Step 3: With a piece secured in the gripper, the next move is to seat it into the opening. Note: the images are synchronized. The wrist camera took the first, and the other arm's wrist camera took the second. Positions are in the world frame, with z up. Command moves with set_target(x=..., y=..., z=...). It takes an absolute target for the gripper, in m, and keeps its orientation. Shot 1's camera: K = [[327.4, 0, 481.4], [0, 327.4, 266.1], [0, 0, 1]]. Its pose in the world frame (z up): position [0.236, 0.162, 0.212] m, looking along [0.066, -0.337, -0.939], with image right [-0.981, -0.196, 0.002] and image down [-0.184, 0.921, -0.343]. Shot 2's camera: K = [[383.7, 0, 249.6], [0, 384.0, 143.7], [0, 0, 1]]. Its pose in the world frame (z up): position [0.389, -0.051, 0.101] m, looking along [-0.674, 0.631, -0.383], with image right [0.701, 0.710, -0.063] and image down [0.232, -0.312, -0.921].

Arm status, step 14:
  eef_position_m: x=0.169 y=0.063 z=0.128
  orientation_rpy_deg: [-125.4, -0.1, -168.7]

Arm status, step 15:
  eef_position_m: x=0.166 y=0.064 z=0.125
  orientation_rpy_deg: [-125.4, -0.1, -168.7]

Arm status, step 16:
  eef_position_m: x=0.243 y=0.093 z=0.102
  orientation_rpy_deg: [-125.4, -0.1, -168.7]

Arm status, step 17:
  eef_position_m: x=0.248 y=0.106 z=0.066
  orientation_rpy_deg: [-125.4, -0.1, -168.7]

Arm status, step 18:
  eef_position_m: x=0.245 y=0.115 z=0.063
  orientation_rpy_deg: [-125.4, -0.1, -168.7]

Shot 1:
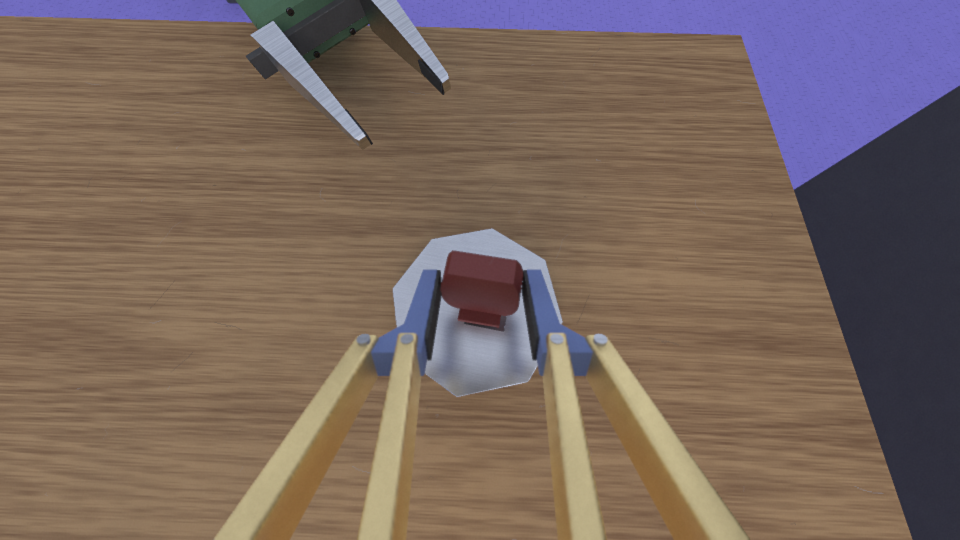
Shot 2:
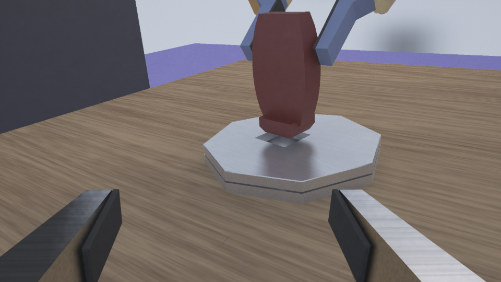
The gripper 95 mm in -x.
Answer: set_target(x=0.150, y=0.115, z=0.063)
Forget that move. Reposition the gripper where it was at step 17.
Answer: set_target(x=0.248, y=0.106, z=0.066)
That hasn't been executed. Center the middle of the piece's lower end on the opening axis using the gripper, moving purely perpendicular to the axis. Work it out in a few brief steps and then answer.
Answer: Now at x=0.245 y=0.115 z=0.063
Move by x=-0.004 y=0.000 z=0.000
x: 0.245 - 0.004 = 0.241
y: 0.115 + 0.000 = 0.115
z: 0.063 + 0.000 = 0.063
Final answer: set_target(x=0.241, y=0.115, z=0.063)
